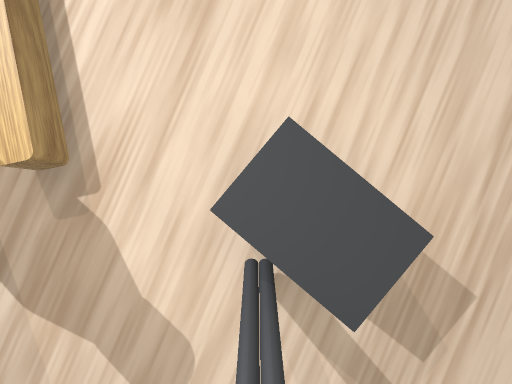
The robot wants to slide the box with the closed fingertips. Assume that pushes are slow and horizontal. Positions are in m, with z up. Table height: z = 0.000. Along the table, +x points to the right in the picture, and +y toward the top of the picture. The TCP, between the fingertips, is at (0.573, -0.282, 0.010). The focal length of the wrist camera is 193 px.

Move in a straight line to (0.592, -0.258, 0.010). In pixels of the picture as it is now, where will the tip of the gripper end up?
(294, 221)

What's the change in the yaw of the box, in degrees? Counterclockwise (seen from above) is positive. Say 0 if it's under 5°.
0
